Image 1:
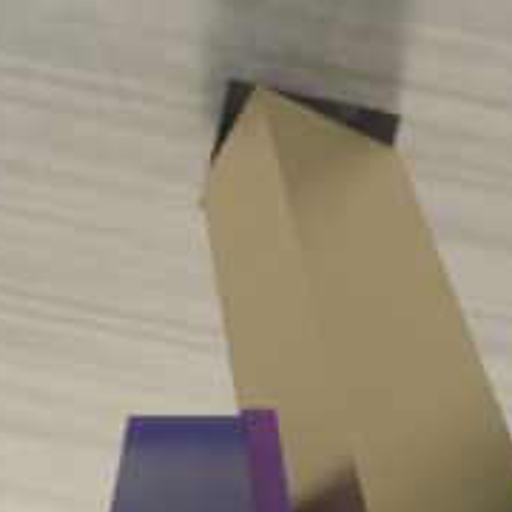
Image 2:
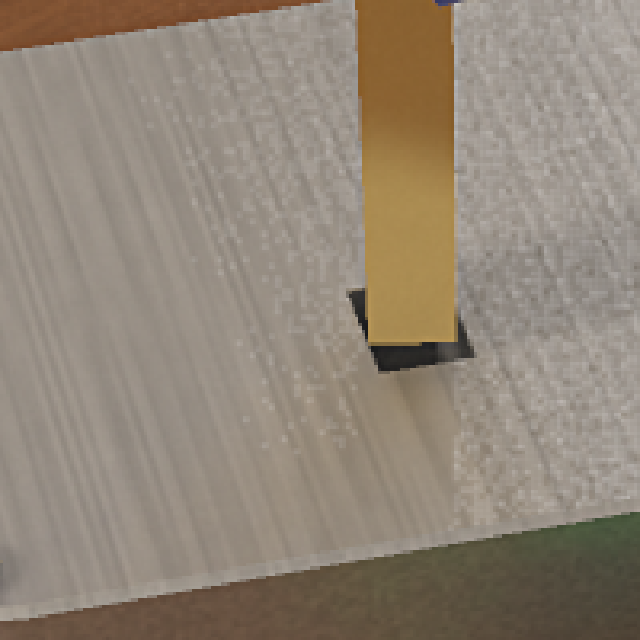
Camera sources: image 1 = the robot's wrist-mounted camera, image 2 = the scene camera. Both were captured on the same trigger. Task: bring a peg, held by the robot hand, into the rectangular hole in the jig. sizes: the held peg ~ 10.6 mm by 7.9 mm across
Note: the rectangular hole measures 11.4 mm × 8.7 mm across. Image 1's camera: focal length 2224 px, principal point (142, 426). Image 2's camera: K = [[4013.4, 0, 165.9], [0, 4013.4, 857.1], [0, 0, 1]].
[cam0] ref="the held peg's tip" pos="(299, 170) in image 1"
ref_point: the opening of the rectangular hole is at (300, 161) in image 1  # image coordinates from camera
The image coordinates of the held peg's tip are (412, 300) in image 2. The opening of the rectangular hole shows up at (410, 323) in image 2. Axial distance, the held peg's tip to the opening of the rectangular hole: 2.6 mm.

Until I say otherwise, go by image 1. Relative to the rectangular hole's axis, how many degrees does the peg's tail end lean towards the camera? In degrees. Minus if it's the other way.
-6
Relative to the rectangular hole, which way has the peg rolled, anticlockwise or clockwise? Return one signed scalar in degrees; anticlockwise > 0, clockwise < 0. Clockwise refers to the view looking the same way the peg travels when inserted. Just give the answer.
-16
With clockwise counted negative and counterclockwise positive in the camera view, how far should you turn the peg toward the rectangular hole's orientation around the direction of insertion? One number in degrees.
+16°
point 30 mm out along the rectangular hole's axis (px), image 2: (421, 52)
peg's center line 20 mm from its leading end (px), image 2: (408, 137)
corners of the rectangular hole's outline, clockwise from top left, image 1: (230, 80), (400, 115), (368, 239), (202, 205)
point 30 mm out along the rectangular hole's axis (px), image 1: (319, 316)
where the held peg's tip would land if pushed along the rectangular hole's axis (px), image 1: (298, 159)
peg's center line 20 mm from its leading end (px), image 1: (335, 297)
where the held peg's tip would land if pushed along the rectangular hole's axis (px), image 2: (411, 322)
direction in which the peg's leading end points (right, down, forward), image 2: [0.07, 0.59, 0.81]
